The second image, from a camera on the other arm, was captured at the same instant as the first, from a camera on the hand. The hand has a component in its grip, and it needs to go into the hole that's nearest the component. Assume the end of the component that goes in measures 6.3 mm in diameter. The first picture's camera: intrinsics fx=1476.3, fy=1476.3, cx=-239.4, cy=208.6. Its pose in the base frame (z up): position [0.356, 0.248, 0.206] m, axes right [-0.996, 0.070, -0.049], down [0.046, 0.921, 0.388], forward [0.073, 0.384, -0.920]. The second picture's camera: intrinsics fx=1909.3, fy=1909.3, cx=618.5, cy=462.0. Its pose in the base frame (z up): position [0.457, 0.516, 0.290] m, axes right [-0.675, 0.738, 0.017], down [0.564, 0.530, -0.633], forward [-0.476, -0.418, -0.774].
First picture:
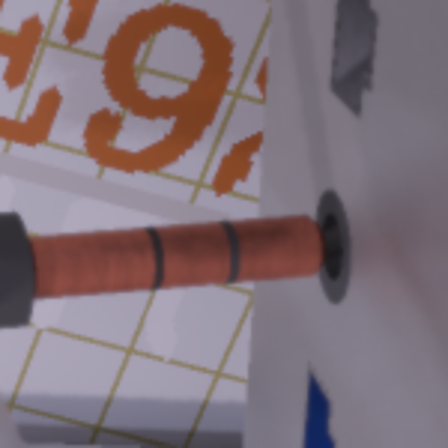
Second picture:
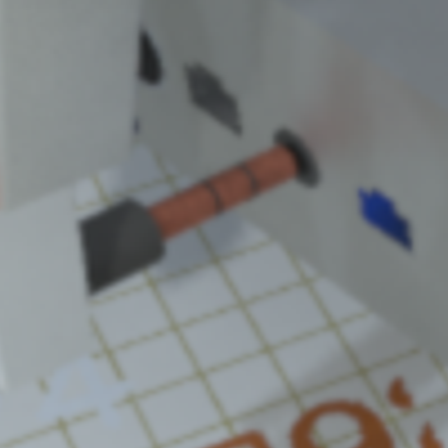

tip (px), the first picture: [316, 244]
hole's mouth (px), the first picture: [332, 246]
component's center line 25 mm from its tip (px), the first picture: [69, 265]
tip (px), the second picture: [287, 160]
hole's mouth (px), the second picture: [297, 158]
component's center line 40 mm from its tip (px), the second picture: [91, 255]
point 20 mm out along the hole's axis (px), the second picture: [206, 217]
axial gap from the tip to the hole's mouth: 1.7 mm
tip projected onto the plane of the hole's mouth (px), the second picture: [295, 155]
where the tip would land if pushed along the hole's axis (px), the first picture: [333, 244]
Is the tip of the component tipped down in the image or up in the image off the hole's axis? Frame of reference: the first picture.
up
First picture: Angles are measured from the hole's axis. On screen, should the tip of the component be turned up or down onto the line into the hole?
down
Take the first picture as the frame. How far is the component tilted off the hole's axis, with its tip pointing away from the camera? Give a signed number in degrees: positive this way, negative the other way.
7
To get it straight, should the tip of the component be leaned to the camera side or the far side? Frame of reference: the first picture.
Lean it 7° to the camera side.
